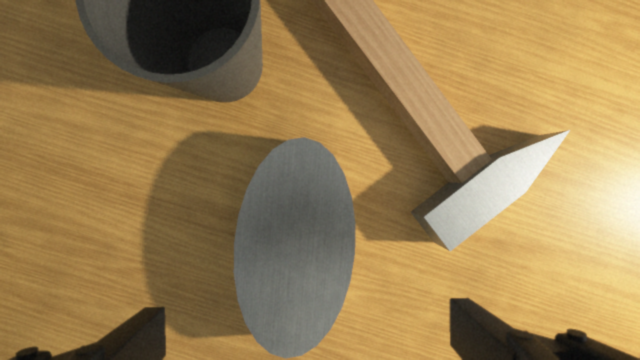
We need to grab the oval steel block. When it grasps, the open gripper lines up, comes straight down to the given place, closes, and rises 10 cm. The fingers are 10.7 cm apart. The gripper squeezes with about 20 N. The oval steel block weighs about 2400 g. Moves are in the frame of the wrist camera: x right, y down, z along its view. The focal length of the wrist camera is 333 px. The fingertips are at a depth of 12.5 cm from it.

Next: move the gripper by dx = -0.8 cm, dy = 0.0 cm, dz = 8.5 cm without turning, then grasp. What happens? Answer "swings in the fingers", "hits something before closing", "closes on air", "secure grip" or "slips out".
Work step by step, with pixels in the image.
Open fingertips: (215, 270) and (385, 265)
Their height above the table: 4.1 cm
Way in: clear.
Between the pads: nothing. They close 0.5 cm short of it.
Answer: closes on air

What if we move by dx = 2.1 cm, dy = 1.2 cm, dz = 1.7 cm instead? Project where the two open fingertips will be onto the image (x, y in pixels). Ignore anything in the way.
(234, 340) and (483, 332)

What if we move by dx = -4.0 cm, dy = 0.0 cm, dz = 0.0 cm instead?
(58, 331) and (346, 322)
